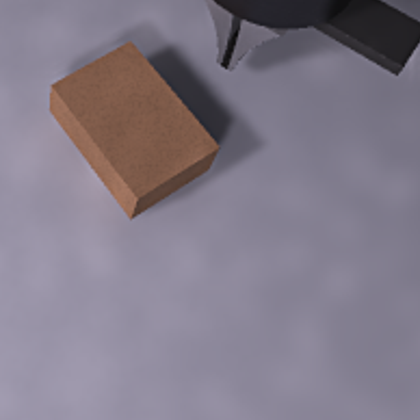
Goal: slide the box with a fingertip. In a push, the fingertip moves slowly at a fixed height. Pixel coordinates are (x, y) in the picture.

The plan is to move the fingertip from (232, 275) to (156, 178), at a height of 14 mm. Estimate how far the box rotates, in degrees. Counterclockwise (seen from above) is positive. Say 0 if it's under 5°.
0
